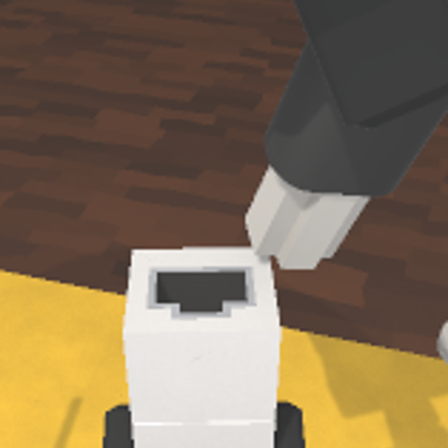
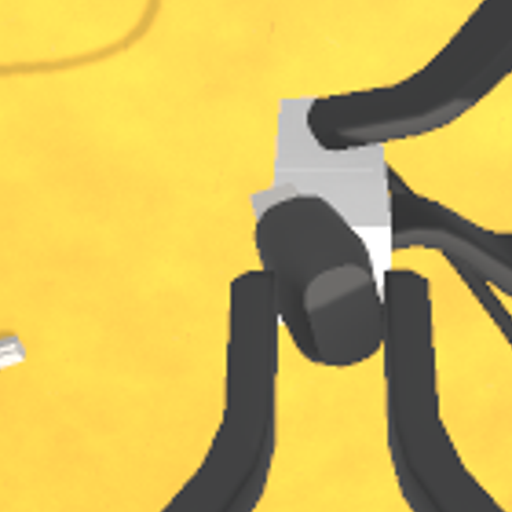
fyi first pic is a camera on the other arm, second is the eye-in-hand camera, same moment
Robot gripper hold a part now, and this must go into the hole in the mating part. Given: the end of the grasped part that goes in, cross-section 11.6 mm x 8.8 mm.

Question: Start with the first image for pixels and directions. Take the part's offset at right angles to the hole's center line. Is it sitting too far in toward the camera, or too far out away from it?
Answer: Too far out away from it
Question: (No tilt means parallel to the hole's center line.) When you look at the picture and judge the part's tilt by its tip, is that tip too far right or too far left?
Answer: The tip is too far left.
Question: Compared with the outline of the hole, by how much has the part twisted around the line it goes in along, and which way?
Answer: Anticlockwise, 11.4°.
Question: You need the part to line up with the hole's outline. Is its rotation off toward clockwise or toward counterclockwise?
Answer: It's off toward counterclockwise.
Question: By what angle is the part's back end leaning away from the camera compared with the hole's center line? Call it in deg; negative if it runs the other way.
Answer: -14.7
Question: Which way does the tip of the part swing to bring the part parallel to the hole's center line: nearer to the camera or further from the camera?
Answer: nearer
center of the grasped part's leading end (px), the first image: [287, 239]
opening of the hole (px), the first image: [201, 286]
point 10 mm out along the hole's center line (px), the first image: [199, 223]
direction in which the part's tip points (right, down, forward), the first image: [-0.26, 0.60, 0.76]
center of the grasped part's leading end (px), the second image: [279, 222]
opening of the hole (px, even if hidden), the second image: [331, 276]
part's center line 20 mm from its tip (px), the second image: [312, 269]
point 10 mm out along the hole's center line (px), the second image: [331, 318]
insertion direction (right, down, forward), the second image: [0.03, -0.48, 0.88]
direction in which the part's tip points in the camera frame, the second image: [-0.23, -0.20, 0.95]
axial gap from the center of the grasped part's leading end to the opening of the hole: 2.3 mm
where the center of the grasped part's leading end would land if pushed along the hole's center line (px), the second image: [280, 213]
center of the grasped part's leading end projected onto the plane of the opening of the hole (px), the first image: [286, 253]
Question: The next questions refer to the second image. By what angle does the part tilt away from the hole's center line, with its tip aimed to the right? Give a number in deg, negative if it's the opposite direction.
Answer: -14.6
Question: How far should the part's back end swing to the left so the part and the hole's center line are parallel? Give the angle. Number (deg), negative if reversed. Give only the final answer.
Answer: 14.6
